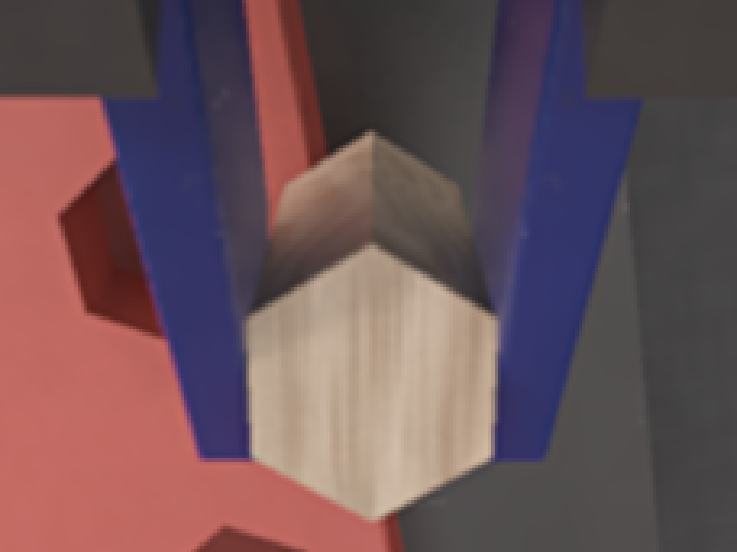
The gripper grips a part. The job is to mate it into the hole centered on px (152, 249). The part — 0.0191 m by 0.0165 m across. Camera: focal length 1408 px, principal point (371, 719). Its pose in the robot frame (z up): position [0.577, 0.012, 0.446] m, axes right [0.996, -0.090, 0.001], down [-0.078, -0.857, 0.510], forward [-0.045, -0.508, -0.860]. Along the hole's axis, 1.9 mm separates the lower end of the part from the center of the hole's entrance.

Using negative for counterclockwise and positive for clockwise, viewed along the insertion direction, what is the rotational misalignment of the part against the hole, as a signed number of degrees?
+10.6°
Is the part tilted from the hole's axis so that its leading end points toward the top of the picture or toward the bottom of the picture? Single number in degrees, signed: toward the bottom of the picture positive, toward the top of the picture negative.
0.1
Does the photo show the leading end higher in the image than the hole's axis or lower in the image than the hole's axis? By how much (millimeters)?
2 mm higher
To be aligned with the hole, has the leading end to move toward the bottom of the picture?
yes
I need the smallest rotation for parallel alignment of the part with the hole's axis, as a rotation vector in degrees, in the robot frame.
[0, 0, 0]
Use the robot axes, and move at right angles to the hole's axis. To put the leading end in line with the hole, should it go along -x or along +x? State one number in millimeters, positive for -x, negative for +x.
22
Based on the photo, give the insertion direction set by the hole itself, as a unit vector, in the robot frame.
[0.00, 0.00, -1.00]
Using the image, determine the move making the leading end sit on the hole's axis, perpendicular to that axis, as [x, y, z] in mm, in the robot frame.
[-21.7, 0.4, 0.0]
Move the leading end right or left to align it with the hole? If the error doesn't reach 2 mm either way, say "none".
left
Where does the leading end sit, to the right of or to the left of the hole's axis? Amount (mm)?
22 mm right
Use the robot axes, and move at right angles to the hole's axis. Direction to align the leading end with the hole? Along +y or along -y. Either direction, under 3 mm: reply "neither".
neither
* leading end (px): (371, 237)
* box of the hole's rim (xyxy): [60, 150, 244, 341]
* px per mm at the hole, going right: 10.1
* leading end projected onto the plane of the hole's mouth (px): (371, 233)
